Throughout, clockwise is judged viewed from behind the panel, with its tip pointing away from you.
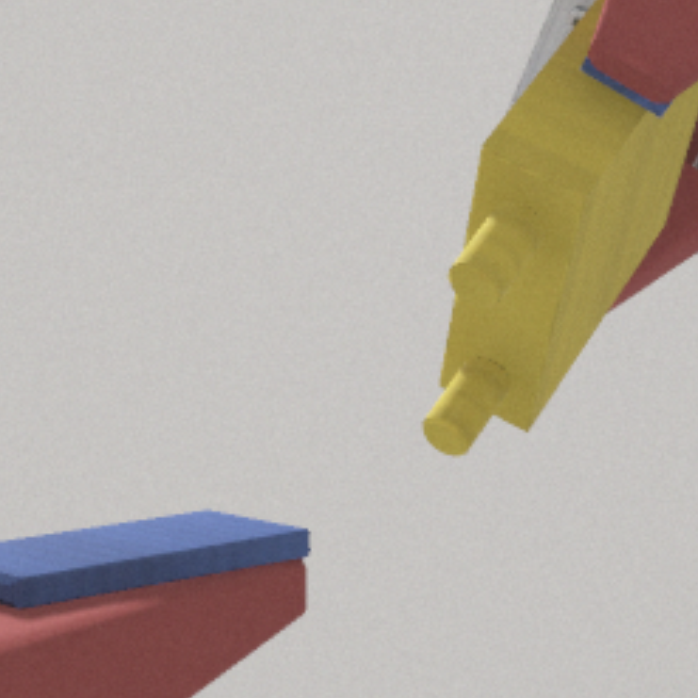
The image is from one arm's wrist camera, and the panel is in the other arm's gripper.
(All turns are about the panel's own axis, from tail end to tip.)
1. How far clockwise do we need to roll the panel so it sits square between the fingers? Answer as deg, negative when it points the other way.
-8
